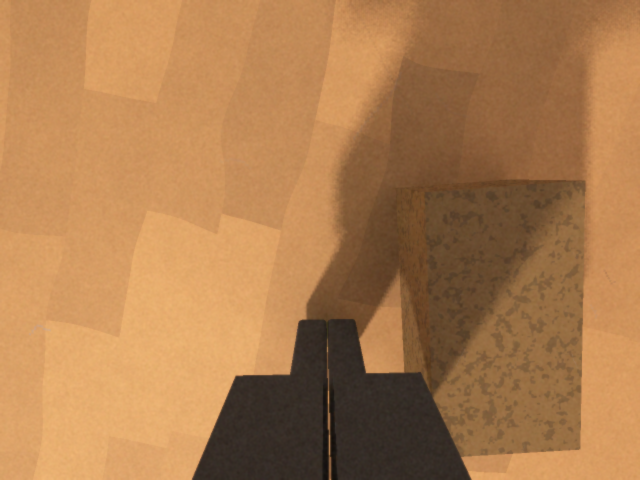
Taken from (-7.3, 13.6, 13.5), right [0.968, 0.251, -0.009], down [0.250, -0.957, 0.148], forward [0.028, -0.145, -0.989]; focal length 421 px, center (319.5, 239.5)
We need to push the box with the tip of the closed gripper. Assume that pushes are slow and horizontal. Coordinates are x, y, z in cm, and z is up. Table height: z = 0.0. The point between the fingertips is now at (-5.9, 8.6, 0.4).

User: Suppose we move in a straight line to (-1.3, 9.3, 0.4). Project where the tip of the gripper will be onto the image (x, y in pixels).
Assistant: (469, 353)

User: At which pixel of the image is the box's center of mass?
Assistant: (476, 302)

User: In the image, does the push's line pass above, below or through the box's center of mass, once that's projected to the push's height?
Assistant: Below it

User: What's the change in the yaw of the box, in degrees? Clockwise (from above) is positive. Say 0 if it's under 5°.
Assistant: -40

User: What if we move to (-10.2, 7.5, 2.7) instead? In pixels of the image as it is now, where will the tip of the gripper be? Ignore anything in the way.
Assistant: (165, 368)
